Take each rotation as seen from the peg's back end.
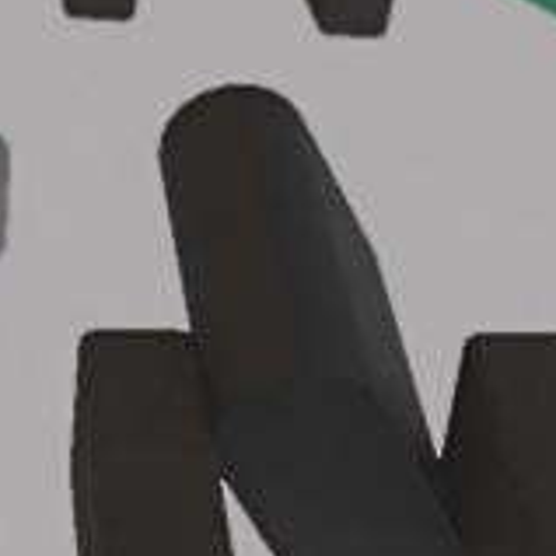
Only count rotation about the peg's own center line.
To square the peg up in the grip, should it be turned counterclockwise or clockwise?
Clockwise
